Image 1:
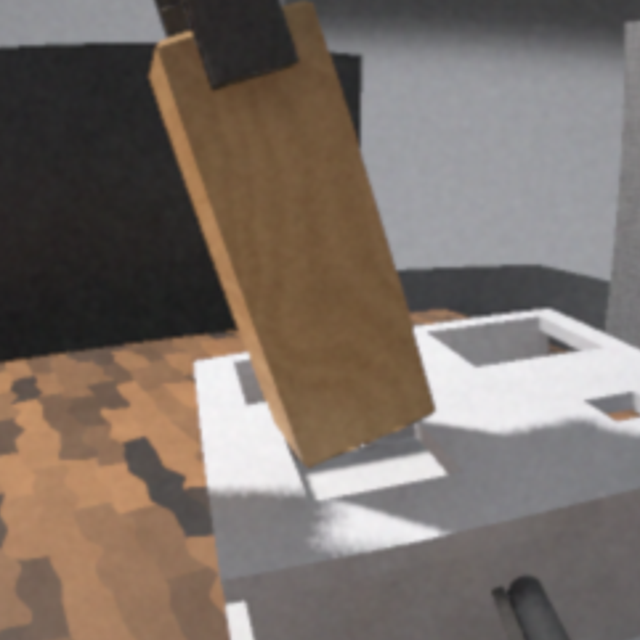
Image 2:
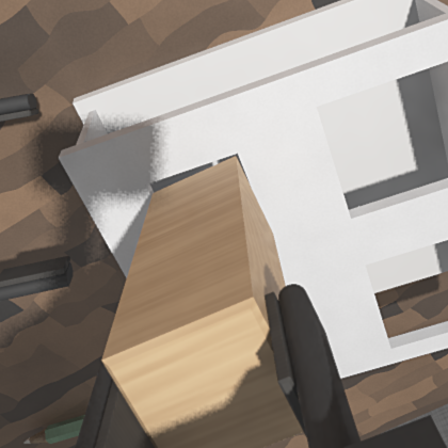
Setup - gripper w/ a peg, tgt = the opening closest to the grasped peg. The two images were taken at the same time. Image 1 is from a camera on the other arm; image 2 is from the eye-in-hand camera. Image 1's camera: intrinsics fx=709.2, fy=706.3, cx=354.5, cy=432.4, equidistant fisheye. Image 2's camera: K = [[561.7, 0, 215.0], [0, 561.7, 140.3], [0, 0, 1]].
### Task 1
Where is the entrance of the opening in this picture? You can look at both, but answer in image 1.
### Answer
(367,454)
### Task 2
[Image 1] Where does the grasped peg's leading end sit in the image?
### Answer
(351,422)
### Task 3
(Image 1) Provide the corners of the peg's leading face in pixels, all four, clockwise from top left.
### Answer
(281,427), (385,384), (431,416), (310,467)
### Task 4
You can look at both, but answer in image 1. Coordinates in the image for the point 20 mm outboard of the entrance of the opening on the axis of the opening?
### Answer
(360,374)
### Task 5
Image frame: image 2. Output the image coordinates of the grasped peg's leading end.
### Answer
(213,212)
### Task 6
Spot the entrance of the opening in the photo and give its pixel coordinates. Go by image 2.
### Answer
(208,207)
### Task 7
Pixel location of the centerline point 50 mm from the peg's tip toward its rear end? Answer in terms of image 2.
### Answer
(213,285)
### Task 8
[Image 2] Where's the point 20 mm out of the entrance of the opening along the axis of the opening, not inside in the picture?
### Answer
(210,241)
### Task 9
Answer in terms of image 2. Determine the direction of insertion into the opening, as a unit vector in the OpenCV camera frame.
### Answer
[-0.04, -0.45, 0.89]
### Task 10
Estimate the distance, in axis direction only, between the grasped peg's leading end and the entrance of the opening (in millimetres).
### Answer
8 mm
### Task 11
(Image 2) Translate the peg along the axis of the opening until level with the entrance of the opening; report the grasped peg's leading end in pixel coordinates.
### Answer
(212,200)
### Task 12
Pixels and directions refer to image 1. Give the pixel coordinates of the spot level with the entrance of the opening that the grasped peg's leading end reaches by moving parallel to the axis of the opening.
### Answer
(354,452)
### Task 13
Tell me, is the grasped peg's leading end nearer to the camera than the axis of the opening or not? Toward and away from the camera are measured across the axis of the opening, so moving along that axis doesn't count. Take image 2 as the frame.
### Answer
yes
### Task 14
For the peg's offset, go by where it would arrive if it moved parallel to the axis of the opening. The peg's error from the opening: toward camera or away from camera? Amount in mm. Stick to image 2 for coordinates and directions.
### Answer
Toward camera, 3 mm.
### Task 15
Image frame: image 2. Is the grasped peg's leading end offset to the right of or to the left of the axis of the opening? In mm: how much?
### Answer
right, 2 mm
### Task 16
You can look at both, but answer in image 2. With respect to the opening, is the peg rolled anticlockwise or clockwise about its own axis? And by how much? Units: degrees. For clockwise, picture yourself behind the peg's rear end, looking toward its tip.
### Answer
anticlockwise, 5°
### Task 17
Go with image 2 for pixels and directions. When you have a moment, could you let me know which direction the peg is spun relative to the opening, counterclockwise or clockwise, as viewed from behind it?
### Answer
Counterclockwise
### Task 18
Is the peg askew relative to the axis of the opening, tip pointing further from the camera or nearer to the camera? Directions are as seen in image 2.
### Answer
further
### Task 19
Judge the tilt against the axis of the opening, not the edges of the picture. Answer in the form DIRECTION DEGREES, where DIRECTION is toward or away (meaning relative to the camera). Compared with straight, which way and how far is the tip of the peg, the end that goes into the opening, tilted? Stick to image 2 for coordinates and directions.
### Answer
away 12
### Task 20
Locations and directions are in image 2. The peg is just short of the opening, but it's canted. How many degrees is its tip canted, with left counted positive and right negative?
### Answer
-2°
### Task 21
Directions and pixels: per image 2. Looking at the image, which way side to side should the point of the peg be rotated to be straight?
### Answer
Left
